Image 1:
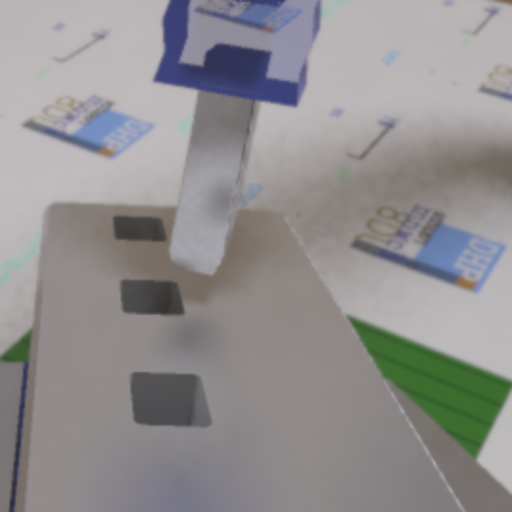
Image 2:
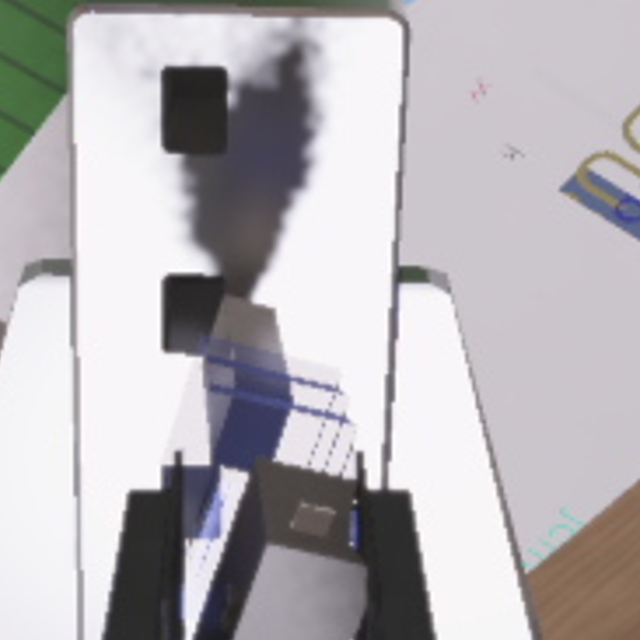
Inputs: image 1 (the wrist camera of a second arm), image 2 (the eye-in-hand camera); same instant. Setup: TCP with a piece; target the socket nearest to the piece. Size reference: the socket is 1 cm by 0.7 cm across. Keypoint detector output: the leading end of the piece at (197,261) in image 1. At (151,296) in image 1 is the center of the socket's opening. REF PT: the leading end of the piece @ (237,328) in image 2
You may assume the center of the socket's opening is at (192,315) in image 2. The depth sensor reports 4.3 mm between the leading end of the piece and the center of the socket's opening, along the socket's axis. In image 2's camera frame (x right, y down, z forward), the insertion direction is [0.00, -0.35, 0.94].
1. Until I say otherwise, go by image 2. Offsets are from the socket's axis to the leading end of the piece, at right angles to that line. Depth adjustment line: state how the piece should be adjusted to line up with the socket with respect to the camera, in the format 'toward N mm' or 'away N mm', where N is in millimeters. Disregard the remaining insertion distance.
away 0.8 mm
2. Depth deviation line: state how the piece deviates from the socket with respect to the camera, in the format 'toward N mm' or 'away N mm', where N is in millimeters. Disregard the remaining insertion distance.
toward 0.8 mm
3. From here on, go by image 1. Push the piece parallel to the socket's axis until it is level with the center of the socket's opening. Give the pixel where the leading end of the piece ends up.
(193,296)
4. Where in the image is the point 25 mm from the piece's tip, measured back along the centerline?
(244,25)
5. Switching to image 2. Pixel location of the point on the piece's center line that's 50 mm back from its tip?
(276,601)
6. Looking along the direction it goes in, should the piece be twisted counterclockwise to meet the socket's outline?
Yes.
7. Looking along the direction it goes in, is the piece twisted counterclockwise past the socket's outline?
No.
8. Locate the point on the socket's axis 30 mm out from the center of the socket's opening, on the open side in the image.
(179,453)
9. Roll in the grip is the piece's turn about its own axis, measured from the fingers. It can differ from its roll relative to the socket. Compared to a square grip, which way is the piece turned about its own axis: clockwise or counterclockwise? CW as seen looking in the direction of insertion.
clockwise
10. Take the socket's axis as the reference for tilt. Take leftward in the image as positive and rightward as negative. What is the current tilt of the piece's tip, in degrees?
4.6°
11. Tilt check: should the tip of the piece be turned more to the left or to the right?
right
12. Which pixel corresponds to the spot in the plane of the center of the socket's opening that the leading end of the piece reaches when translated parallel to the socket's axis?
(238,311)
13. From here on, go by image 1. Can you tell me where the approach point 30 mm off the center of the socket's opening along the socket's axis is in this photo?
(176,15)
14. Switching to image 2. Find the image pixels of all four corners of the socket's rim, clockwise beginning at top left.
(160,272), (225,274), (224,356), (160,355)
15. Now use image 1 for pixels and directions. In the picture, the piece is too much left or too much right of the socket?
Too much right
